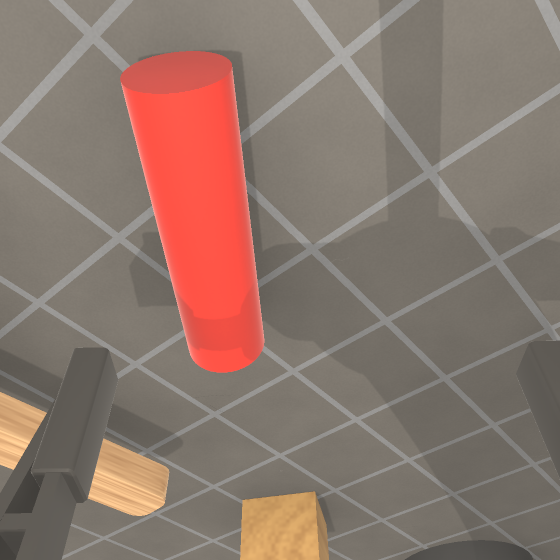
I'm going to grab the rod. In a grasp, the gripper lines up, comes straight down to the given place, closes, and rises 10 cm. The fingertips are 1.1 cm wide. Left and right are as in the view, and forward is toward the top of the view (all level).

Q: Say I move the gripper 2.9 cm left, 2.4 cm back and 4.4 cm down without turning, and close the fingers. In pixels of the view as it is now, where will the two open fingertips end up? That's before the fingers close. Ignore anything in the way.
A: (71, 310) and (373, 306)

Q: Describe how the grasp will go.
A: It's held firmly, and lifts cleanly.
